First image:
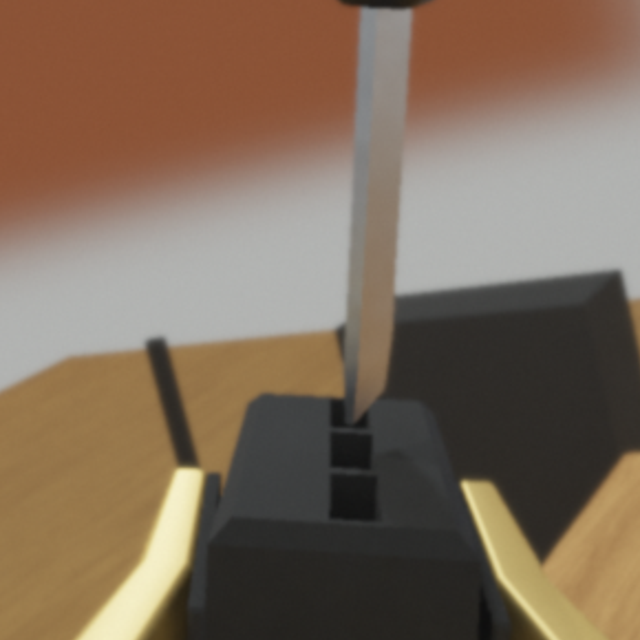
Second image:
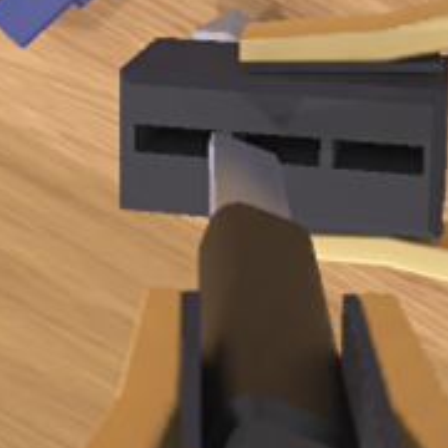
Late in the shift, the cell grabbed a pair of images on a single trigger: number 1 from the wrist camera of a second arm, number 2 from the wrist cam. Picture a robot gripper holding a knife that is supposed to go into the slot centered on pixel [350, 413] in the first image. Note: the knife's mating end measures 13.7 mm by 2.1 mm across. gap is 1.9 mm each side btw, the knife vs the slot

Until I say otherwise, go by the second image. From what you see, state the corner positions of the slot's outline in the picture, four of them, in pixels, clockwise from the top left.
[134, 123], [220, 130], [219, 159], [134, 152]
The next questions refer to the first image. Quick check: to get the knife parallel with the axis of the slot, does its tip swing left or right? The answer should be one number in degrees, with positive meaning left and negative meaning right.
0
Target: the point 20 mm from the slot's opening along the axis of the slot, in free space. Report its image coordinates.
[356, 281]
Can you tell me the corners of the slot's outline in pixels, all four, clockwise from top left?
[330, 398], [368, 400], [371, 429], [330, 427]
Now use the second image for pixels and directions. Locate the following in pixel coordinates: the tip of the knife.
[243, 145]
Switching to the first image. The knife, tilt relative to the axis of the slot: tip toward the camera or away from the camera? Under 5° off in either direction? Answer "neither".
away
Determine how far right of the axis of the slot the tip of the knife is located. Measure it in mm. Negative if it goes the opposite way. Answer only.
2
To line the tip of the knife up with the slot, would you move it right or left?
left
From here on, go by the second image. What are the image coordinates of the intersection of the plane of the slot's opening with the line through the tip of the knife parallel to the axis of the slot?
[247, 138]
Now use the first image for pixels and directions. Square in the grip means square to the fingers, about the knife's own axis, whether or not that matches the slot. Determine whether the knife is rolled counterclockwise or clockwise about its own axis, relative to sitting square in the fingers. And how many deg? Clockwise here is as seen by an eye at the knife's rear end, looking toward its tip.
clockwise, 21°
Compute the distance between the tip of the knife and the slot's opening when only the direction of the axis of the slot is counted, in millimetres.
5 mm
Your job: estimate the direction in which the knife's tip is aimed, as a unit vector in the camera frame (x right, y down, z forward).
[-0.02, 0.95, 0.30]
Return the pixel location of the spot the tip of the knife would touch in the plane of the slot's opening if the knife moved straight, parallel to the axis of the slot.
[363, 439]
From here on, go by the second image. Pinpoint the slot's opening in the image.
[177, 141]
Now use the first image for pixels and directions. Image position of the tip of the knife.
[365, 405]
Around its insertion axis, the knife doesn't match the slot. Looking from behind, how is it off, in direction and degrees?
Clockwise by 21°
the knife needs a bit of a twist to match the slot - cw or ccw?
ccw
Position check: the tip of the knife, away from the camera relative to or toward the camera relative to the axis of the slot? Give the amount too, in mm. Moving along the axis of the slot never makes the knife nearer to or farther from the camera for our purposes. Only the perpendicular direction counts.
toward, 14 mm
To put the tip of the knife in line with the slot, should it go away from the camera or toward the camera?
away
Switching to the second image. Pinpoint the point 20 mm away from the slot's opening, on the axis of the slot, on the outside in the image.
[153, 170]
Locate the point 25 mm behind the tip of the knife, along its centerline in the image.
[248, 185]
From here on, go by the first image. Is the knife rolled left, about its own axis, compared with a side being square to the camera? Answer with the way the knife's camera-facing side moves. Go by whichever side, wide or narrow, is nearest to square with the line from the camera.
yes
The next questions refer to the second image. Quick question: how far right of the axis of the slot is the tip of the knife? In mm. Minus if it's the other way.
14
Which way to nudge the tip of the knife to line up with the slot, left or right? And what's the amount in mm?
left, 14 mm
